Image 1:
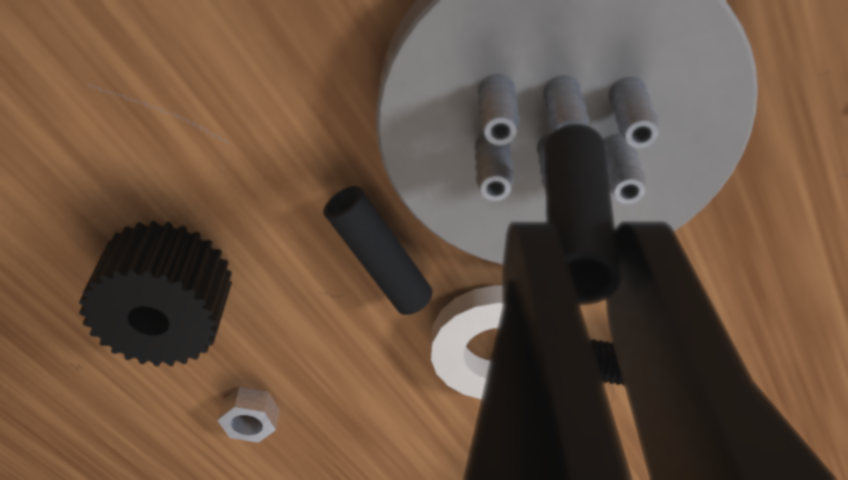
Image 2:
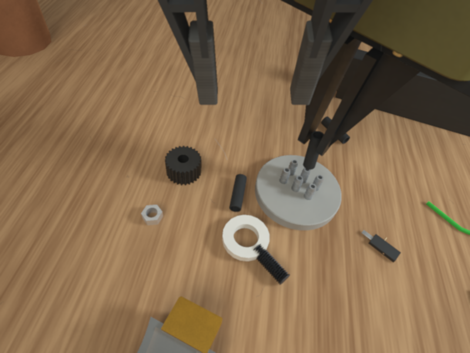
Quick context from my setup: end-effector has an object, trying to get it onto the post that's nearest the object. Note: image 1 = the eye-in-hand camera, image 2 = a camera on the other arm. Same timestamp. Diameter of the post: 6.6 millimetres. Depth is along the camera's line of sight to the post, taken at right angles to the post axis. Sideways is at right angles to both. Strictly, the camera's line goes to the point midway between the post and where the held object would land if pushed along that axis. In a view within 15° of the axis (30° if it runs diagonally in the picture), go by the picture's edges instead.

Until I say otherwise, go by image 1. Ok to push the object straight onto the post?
No. Swing the object's rear end 4° right, pivoting on its leading end. Then slide it straight on.
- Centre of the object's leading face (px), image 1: (574, 148)
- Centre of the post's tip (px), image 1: (571, 133)
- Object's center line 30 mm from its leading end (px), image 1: (583, 276)
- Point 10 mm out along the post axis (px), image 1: (578, 168)
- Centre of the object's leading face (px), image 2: (308, 165)
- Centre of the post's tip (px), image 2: (307, 169)
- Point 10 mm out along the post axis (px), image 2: (310, 160)
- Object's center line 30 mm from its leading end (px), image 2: (317, 135)
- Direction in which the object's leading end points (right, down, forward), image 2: [-0.02, 0.64, 0.76]
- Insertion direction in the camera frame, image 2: [-0.09, 0.61, 0.79]
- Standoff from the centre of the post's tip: 0.5 cm
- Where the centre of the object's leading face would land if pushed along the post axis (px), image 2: (307, 169)
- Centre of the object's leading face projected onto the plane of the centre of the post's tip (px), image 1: (570, 132)
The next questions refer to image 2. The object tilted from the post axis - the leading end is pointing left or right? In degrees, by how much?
Right, 5°
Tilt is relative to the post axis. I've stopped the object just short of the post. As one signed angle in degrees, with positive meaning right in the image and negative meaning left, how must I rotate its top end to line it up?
5°
